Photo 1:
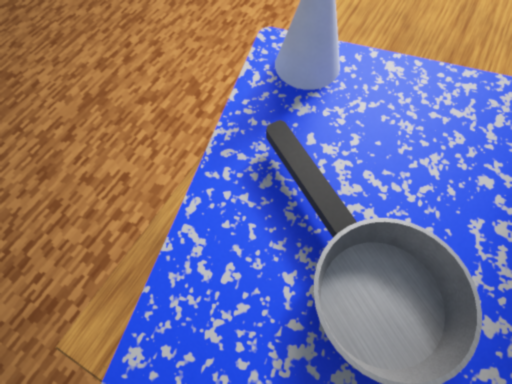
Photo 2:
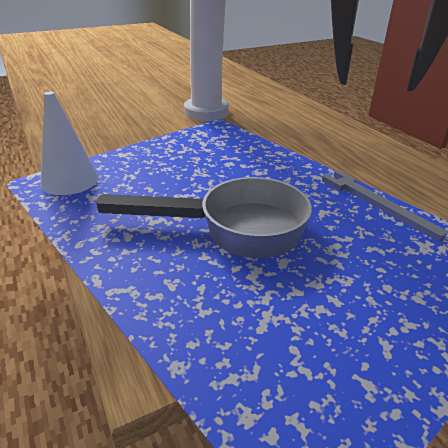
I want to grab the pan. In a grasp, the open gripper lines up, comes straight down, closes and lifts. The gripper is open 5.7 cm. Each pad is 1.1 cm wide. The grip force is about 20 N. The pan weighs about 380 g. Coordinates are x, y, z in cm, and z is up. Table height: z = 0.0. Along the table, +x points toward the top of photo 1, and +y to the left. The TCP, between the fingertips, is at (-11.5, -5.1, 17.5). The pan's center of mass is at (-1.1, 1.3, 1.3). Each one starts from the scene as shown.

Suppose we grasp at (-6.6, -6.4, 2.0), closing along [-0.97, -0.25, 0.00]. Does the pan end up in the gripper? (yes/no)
no

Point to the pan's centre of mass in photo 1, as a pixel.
(376, 286)

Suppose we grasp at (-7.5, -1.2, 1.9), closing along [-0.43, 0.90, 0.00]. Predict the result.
A finger hits the pan on the way in.
